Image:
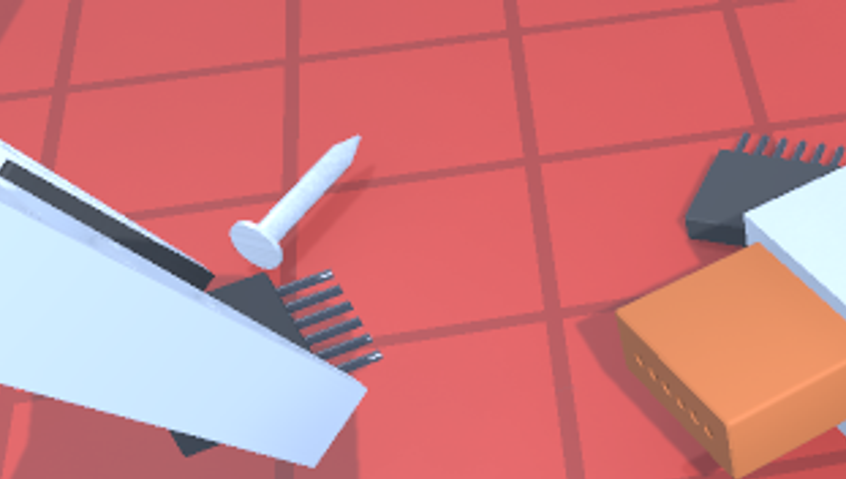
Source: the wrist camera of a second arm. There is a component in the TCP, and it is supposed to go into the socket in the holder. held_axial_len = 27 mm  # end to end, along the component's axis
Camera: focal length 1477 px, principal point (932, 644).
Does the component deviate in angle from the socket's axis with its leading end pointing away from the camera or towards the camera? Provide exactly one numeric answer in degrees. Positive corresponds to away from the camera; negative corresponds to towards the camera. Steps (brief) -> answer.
If it were straight, the component would be seen about 81° from end-on
It's seen about 85° from end-on
Its back end leans 85 - 81 = 4° away from the camera, so its leading end points towards the camera
So: -4

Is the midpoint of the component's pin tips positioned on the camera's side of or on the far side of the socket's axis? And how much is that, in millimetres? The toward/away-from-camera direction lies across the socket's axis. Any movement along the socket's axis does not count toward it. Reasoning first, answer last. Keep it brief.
Leading end at (355, 313), socket at (673, 395)
Gap along the axis ≈ 29.4 mm
Pushed straight in, it lands at (547, 227)
Its miss has a component of 36.0 px away from the camera
Scale that way ≈ 2.14 px/mm
Offset = 36.0 / 2.14 = 16.8 mm
So: Far side, 16.8 mm
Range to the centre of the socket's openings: 20.9 cm
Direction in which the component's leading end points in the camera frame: [0.84, -0.44, 0.33]
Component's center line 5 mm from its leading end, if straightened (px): (321, 328)
